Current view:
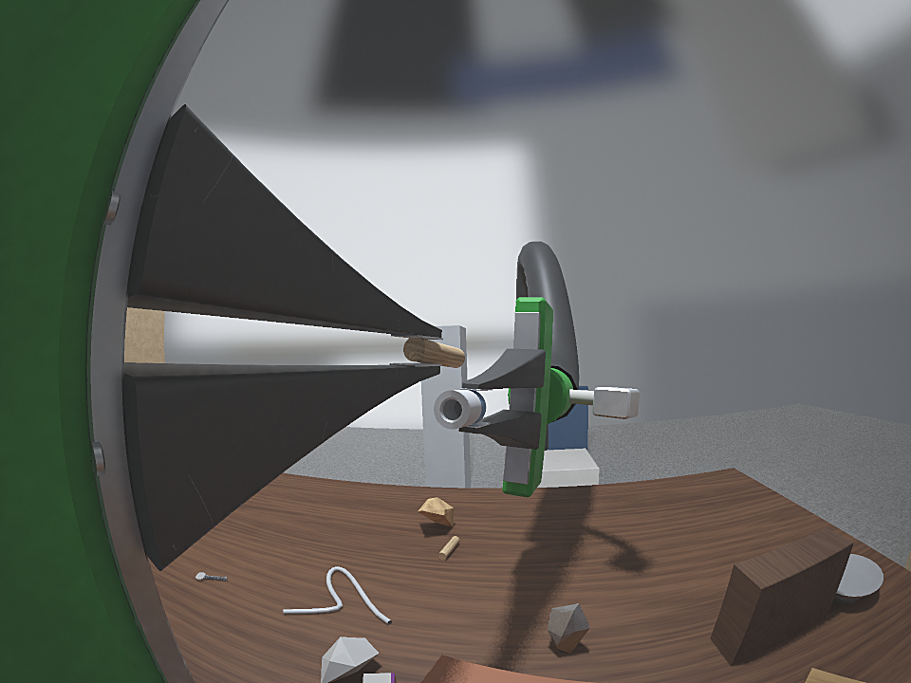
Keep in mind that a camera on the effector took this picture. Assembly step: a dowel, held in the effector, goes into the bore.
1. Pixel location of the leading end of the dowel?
[455, 358]
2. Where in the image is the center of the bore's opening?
[451, 409]
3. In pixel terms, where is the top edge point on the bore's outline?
[451, 399]
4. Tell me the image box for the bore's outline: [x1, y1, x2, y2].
[441, 399, 461, 420]
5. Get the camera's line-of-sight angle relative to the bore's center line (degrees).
25
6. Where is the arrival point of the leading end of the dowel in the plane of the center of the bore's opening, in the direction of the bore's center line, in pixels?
[456, 358]
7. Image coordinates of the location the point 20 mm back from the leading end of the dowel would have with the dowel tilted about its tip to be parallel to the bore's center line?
[435, 354]
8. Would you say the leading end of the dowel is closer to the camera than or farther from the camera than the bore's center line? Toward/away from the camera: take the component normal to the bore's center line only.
closer
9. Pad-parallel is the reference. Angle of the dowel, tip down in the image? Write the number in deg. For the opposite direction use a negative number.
5
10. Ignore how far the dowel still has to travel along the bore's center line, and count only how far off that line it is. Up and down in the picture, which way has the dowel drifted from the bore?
Up
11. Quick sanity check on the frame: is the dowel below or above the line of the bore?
Above
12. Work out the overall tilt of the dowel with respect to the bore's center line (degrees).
1
